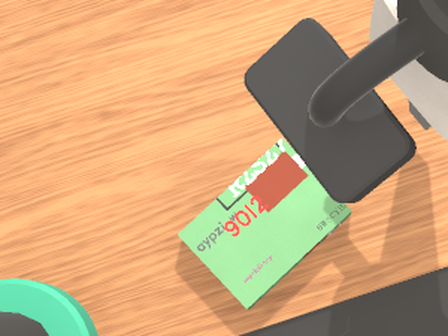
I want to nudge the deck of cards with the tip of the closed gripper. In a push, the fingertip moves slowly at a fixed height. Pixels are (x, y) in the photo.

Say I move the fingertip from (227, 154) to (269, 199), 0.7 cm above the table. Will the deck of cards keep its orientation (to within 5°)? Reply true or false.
false
